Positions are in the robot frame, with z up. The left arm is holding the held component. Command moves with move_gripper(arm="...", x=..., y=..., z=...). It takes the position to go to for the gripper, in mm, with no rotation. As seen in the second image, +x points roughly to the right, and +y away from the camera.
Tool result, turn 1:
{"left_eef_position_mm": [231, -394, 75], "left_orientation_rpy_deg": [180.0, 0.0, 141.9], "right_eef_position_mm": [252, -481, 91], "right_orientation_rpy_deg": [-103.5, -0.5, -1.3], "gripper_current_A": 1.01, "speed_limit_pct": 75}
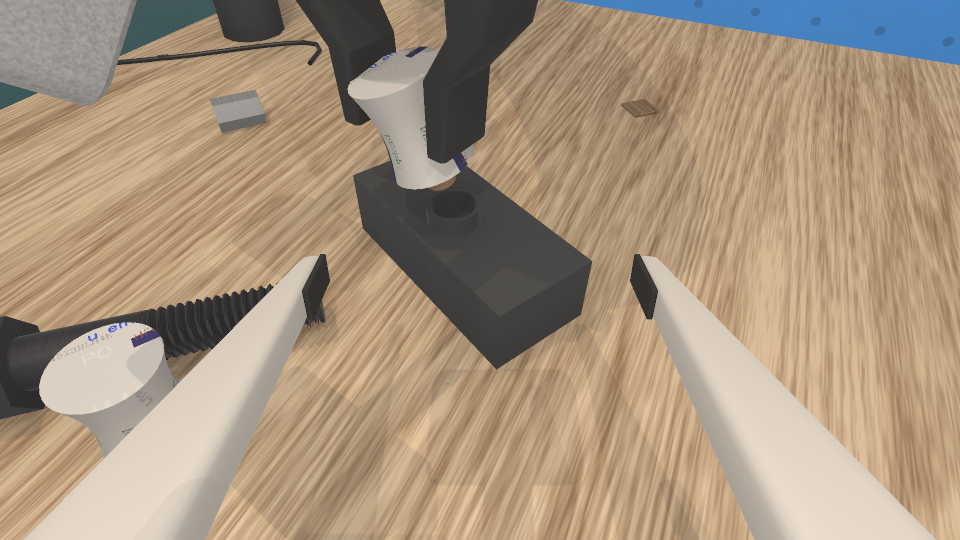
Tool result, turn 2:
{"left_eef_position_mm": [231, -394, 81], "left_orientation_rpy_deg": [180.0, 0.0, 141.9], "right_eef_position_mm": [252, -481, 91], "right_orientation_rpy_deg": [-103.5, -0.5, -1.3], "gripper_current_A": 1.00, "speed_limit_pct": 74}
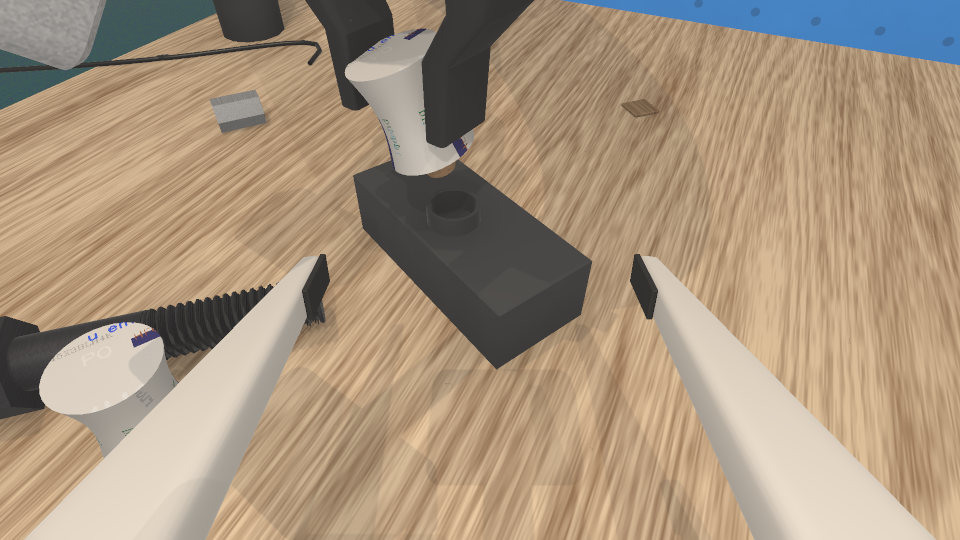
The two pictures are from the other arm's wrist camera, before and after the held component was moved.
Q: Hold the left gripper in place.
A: move_gripper(arm="left", x=231, y=-394, z=81)

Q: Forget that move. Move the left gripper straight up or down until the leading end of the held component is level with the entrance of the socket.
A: move_gripper(arm="left", x=231, y=-394, z=62)
